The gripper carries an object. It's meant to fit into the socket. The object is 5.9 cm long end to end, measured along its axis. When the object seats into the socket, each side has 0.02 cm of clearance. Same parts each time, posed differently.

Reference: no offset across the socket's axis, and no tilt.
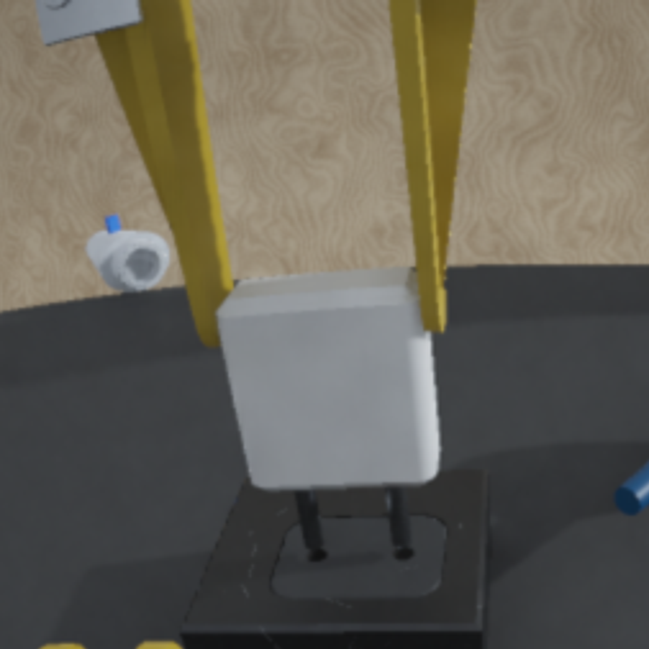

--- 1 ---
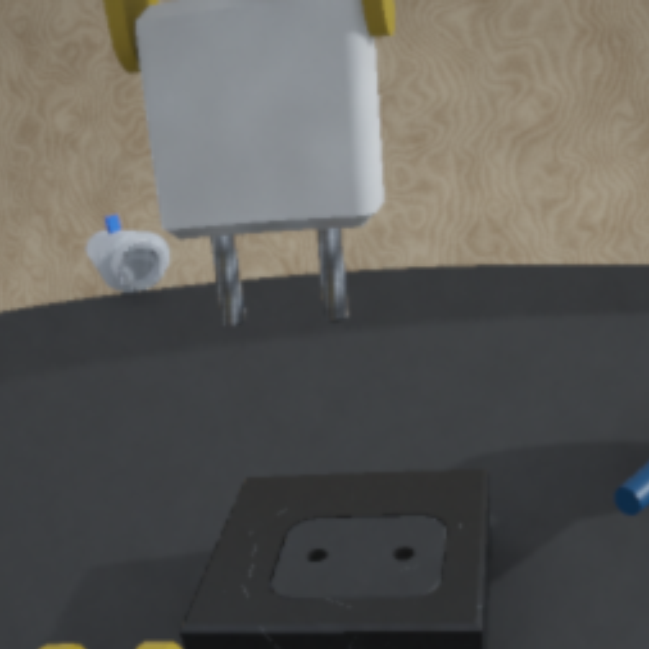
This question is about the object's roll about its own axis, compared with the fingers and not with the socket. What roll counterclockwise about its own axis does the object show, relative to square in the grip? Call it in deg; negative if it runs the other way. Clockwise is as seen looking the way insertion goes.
0
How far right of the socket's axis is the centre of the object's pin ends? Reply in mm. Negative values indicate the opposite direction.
-7.1

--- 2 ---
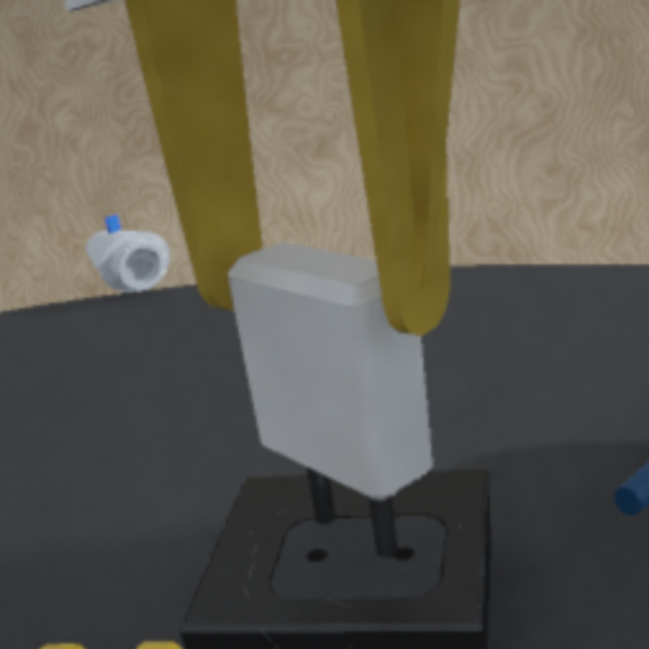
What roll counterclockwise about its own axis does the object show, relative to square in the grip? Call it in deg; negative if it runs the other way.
-13

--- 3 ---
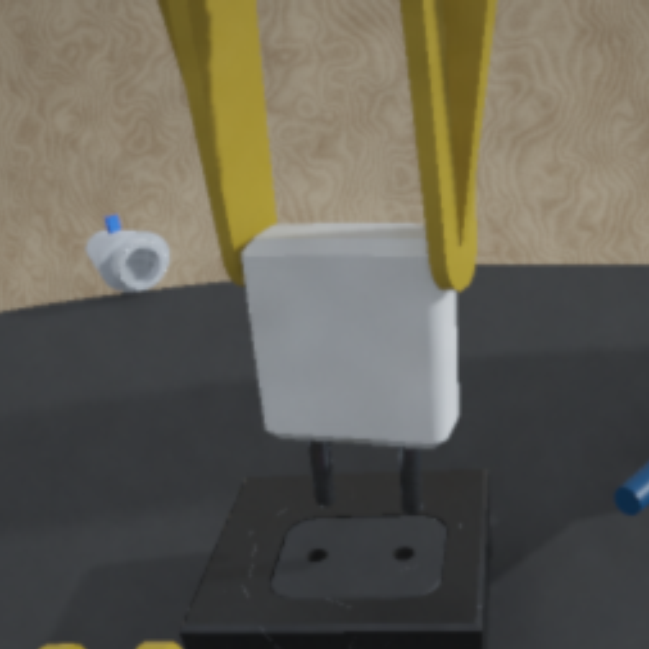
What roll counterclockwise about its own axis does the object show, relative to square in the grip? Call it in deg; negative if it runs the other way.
8
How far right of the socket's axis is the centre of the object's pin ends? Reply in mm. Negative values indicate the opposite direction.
3.4

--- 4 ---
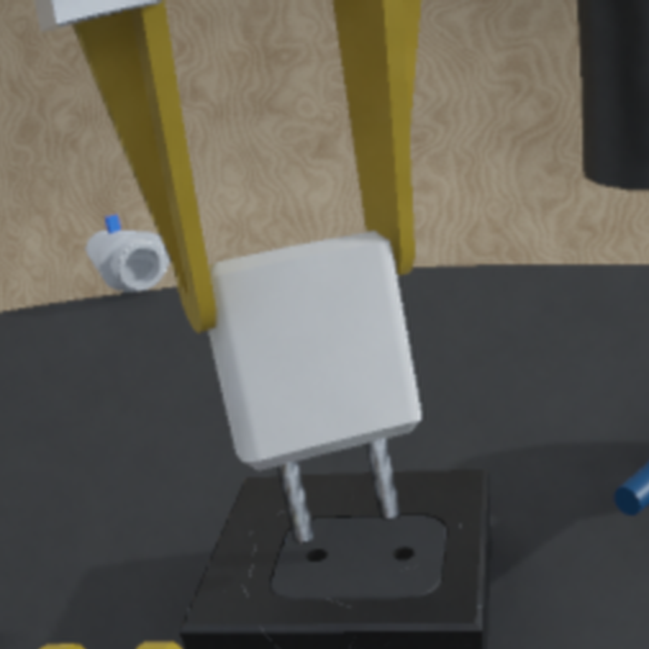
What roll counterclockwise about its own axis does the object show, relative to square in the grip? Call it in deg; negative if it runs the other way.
-6
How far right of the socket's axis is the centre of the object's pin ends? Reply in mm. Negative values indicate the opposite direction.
-1.6

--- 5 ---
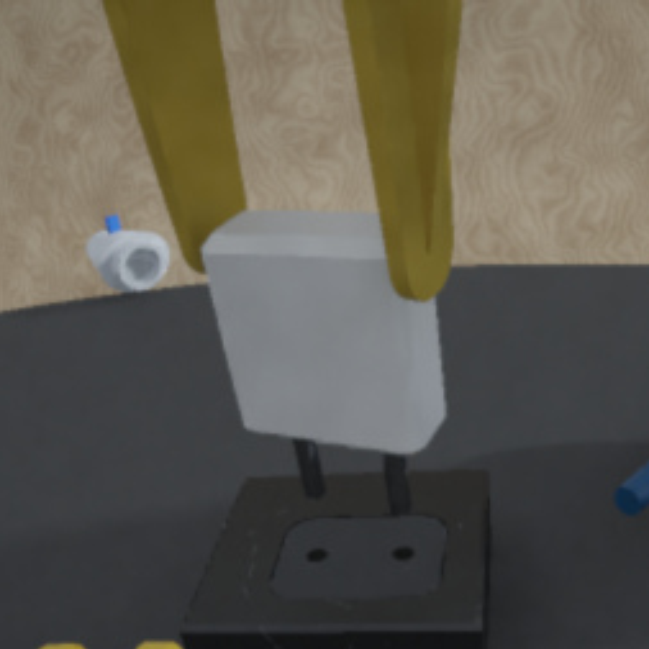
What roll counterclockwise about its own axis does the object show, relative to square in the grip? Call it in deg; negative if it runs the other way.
5
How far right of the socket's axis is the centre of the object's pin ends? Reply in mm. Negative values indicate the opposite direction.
1.2
